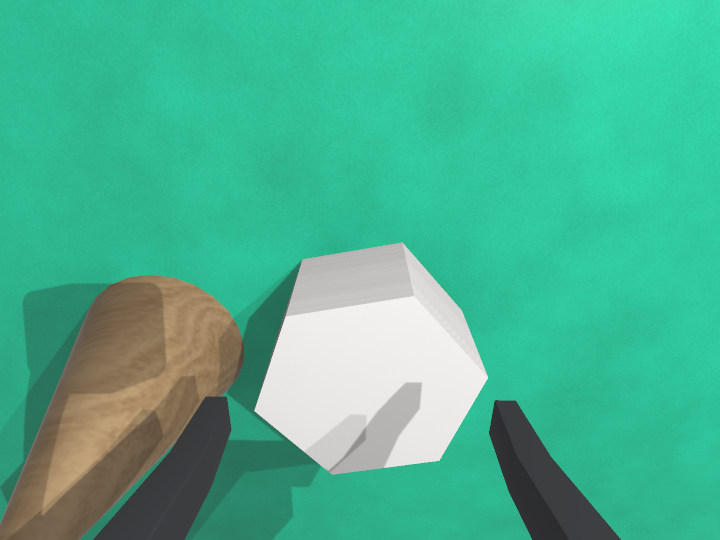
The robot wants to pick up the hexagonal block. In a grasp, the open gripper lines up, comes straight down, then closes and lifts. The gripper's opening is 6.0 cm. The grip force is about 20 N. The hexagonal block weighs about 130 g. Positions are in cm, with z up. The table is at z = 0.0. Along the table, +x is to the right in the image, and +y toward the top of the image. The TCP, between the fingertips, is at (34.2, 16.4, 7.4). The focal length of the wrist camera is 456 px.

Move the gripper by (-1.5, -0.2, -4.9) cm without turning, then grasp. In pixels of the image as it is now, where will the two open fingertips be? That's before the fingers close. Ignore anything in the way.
(224, 312) and (407, 314)

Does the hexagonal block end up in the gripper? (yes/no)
no

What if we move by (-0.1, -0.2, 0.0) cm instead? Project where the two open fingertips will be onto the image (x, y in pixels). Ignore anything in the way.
(227, 420) and (488, 423)

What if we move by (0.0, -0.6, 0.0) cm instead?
(232, 433) and (488, 437)

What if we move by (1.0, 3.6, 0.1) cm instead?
(258, 273) and (567, 277)

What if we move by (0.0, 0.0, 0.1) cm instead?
(228, 415) and (492, 419)
